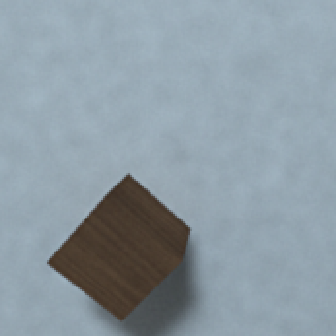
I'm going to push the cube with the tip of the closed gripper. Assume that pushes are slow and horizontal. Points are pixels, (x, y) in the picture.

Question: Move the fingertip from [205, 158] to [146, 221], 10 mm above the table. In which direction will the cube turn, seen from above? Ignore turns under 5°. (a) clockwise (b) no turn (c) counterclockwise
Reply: b
